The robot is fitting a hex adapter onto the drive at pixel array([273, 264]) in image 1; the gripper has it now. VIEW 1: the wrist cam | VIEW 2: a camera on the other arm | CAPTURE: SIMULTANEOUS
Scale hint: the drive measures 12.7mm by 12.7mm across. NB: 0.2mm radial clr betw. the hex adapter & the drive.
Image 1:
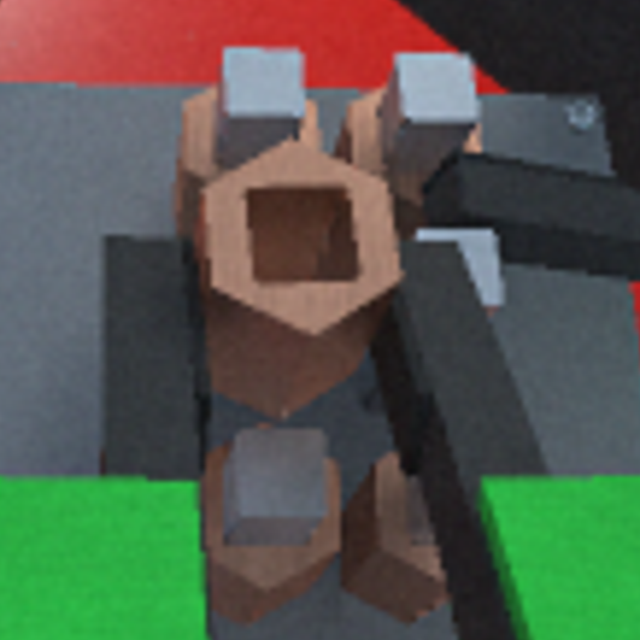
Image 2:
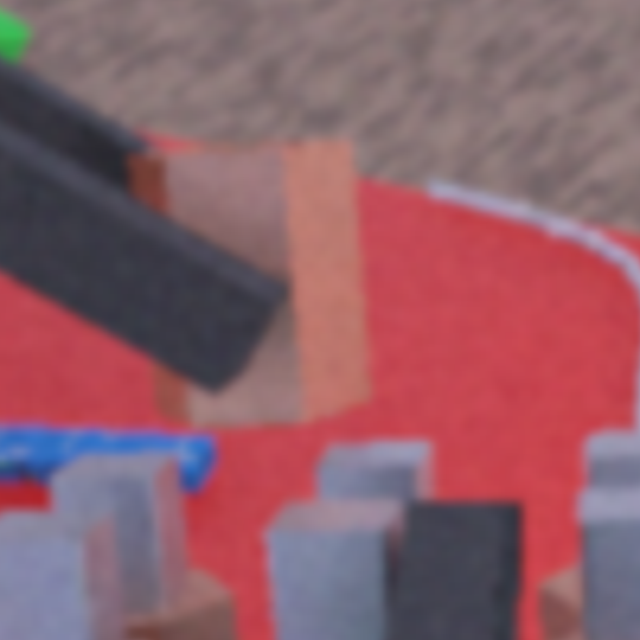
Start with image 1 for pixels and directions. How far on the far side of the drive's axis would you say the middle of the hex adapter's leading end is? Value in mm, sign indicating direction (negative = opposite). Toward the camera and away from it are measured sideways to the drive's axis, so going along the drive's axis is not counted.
-13
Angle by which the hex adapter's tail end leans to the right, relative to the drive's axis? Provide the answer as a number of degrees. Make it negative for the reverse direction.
0
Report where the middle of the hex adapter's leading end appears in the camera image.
(270, 332)
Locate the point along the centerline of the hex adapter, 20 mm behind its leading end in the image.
(289, 273)
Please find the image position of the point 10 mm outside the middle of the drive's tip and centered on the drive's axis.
(282, 234)
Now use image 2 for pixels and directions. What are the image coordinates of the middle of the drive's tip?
(373, 454)
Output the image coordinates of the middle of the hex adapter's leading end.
(263, 407)
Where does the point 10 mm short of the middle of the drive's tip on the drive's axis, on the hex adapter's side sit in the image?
(367, 373)
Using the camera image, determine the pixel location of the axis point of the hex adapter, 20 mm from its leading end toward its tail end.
(248, 244)
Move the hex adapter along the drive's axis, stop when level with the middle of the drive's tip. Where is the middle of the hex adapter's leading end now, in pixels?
(267, 455)
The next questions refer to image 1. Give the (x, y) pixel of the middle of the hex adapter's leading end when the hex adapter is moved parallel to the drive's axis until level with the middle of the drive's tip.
(265, 348)
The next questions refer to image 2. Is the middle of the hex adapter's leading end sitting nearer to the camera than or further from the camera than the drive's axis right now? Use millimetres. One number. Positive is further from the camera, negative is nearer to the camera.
4
